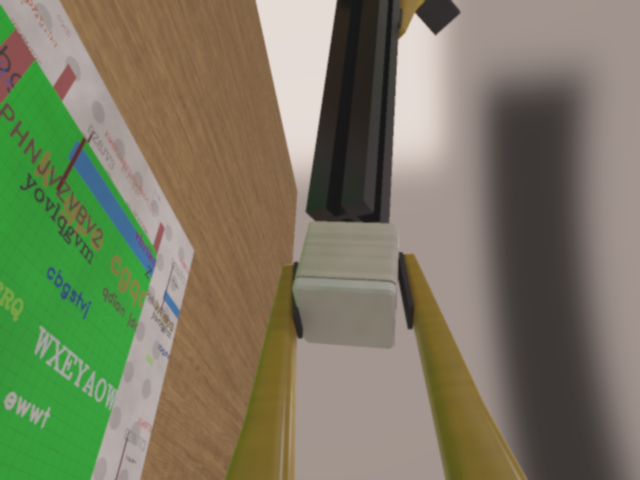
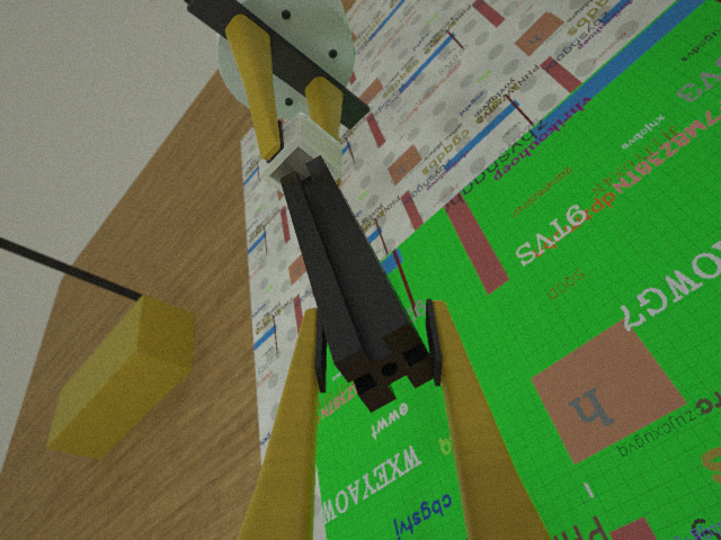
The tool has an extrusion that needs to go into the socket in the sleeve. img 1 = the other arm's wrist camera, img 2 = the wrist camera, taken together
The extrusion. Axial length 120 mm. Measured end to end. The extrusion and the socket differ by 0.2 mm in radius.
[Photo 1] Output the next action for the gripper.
Tilt the extrusion's tail end 3° to the right and 17° further from the camera, pivoting on its tip. Turn it 21° anticlockwise, as seen from its tail end. Shift the extrusion 3.7 mm to the right and 3.6 mm further from the camera. Then slide it straight in.
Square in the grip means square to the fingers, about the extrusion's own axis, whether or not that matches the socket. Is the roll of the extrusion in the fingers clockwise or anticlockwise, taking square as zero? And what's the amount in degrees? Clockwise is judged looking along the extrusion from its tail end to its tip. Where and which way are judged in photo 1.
23° anticlockwise
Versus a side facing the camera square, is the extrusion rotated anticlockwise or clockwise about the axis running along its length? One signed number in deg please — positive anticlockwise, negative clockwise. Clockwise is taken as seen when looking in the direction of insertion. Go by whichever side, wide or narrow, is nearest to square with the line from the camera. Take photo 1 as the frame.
-29
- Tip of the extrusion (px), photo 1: (347,222)
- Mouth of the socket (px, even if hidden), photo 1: (354,254)
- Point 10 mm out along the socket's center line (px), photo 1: (358,231)
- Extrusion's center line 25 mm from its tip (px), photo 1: (354,159)
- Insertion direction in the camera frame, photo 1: [-0.15, 0.71, -0.69]
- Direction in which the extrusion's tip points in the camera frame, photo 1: [-0.11, 0.88, -0.46]
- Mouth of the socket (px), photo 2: (301,175)
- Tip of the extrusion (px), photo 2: (311,185)
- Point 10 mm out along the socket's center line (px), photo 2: (300,187)
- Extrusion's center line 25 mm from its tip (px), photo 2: (321,209)
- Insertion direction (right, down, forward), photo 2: [-0.03, -0.68, 0.73]
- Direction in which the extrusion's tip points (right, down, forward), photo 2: [-0.23, -0.50, 0.83]
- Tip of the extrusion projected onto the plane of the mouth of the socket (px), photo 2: (312,173)
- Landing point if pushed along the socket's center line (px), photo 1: (344,244)
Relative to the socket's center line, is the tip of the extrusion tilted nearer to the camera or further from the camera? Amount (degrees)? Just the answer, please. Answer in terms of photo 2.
14° further
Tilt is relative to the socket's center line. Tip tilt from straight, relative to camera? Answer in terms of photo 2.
14° away from the camera.
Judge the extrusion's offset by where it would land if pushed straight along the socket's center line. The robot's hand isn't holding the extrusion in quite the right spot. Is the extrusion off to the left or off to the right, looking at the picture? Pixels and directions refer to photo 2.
It's off to the right.
